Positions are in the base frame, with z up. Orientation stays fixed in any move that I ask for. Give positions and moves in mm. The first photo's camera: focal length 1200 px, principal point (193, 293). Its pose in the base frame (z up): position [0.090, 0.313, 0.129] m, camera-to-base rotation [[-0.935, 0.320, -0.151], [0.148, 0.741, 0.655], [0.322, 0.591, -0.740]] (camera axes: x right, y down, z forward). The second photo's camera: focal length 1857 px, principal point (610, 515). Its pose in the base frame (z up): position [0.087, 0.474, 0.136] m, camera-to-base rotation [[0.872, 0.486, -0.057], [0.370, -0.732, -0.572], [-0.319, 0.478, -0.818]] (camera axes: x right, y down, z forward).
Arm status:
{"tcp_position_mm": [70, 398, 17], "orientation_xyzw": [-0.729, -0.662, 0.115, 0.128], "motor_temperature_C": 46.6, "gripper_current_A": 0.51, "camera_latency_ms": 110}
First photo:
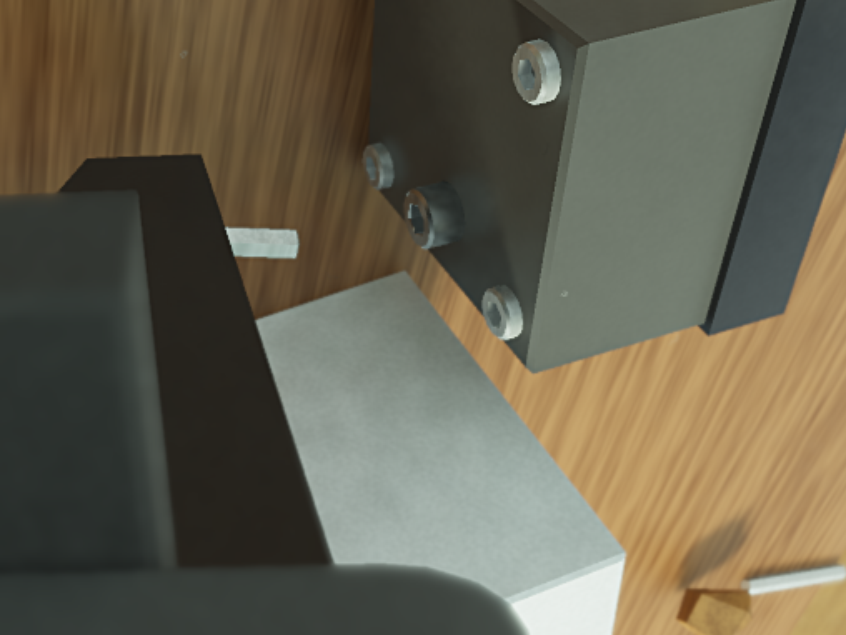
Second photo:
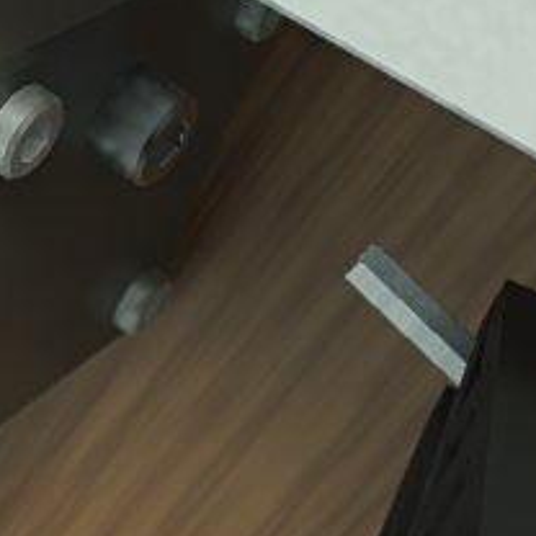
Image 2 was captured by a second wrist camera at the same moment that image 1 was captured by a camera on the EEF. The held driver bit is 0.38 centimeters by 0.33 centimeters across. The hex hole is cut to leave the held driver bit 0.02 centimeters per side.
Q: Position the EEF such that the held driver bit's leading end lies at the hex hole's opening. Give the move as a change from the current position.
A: [-15, 2, 1]
